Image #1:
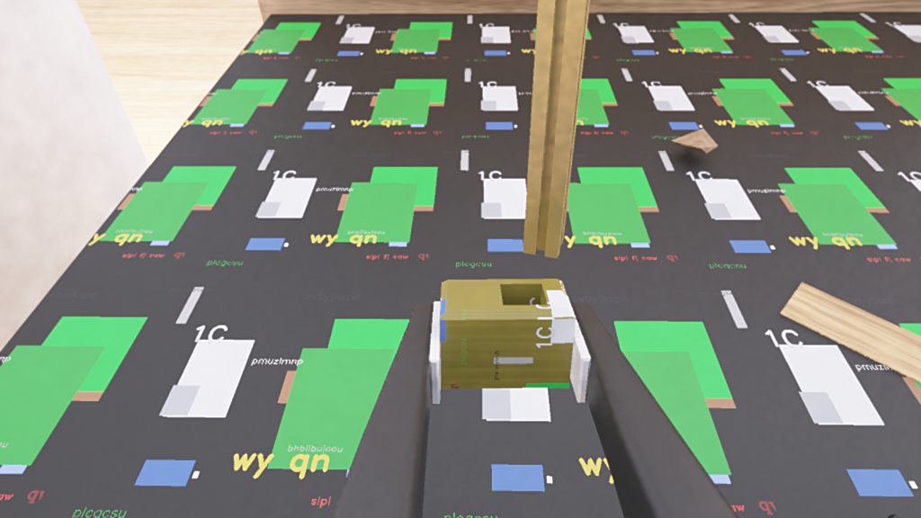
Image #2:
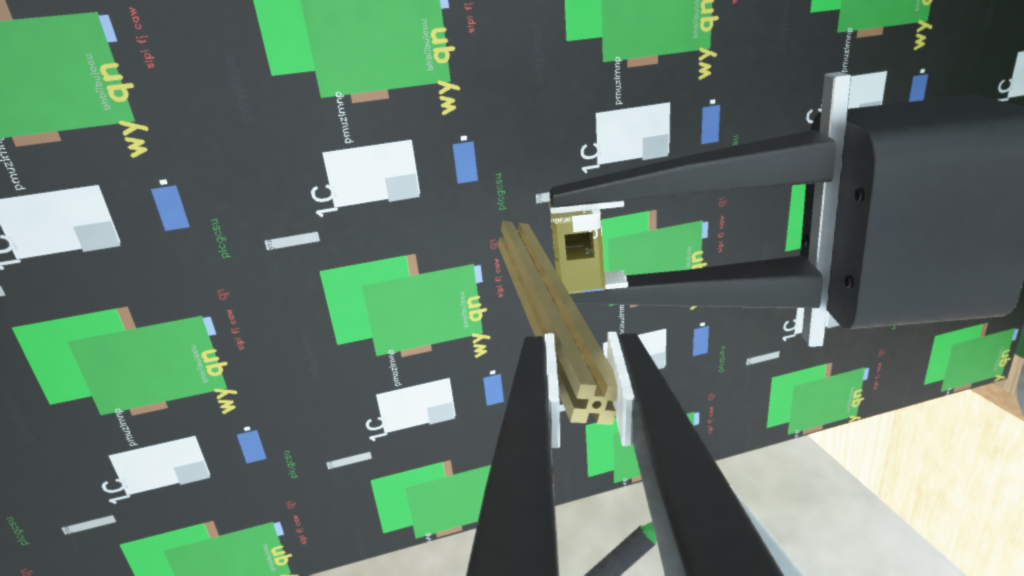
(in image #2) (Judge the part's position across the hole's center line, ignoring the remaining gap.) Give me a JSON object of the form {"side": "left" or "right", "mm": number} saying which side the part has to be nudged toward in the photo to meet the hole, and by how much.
{"side": "right", "mm": 25}
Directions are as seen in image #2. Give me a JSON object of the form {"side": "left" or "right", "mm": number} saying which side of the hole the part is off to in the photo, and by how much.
{"side": "left", "mm": 25}
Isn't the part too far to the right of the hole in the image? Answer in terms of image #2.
No
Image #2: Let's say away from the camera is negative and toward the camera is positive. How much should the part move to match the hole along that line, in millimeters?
-8 mm
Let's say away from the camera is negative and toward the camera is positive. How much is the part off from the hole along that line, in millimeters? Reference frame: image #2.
+8 mm
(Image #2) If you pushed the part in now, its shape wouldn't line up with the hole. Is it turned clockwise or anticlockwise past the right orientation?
It's turned clockwise past it.
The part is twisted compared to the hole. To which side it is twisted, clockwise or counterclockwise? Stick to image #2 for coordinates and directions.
Clockwise
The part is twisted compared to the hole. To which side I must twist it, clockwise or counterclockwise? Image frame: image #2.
Counterclockwise
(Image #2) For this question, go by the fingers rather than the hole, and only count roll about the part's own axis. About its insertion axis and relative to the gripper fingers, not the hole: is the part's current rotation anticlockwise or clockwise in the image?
clockwise
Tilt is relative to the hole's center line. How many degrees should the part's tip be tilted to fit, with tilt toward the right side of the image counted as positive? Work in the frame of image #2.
10°
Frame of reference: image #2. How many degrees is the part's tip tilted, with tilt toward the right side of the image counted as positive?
-10°
